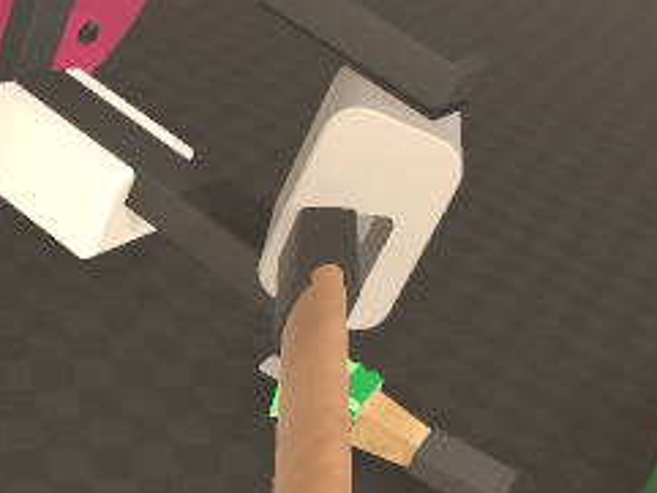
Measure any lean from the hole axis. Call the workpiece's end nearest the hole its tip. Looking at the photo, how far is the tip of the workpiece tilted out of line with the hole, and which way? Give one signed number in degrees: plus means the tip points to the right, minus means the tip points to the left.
-5°
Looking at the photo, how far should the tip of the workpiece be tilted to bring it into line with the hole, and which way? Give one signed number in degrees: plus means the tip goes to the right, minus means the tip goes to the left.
5°
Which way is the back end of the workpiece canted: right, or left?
It's canted right.
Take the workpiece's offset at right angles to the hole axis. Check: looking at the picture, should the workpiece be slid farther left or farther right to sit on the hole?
Farther right
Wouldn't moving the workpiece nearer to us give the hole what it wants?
No
